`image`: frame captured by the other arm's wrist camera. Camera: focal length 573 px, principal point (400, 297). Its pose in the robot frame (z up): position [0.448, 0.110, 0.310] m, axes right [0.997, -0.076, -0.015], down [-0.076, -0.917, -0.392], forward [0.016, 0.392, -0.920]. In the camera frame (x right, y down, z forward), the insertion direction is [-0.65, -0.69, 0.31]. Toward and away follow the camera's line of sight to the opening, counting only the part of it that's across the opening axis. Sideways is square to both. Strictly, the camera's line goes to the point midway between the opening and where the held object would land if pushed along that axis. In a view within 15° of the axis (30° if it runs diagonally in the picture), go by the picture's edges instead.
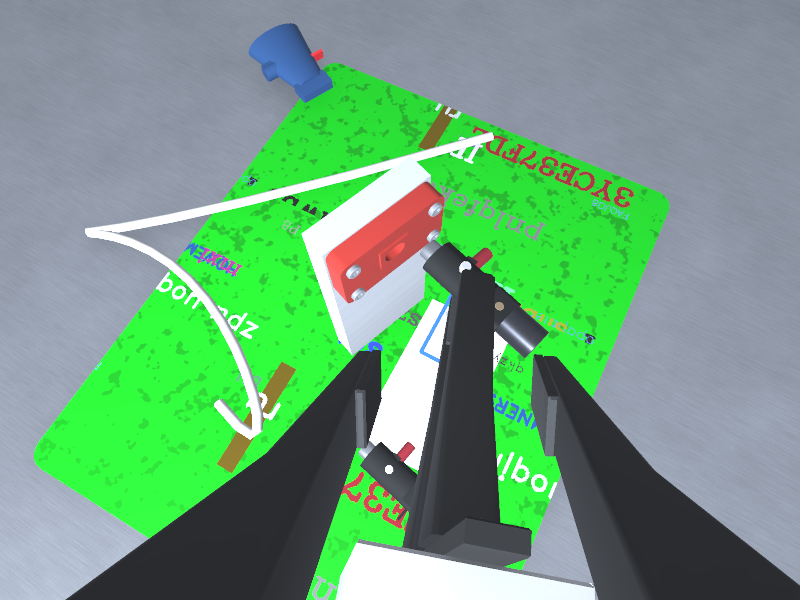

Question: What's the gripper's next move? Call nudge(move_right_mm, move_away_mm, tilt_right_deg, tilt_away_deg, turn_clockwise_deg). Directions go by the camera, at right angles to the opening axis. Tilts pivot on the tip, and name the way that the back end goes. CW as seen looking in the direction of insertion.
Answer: nudge(-10.5, -5.1, -3, -4, -11)
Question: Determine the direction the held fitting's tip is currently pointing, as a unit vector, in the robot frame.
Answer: [-0.65, 0.76, 0.05]
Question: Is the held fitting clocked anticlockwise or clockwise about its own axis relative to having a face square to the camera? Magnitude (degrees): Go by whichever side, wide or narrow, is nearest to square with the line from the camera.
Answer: 33° clockwise
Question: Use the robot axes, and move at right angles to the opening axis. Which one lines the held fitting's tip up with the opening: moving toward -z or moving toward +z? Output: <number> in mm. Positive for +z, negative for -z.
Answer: 1.3
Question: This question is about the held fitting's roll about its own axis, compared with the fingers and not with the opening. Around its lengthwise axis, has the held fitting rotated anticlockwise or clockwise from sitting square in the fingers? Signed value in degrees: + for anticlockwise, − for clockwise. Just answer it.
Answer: 0
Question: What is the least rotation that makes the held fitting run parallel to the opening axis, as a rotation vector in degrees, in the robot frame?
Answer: [-2, -2, -4]
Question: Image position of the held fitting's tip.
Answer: (427, 247)
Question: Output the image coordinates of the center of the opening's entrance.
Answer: (395, 251)
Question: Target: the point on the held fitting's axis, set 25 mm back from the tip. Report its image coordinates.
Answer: (473, 288)
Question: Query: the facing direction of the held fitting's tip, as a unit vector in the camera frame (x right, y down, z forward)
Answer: [-0.71, -0.66, 0.24]
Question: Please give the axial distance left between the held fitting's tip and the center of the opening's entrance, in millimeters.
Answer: 6.4
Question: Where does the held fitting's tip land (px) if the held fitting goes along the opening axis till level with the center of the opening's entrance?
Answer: (416, 236)
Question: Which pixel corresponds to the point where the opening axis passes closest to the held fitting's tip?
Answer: (405, 262)
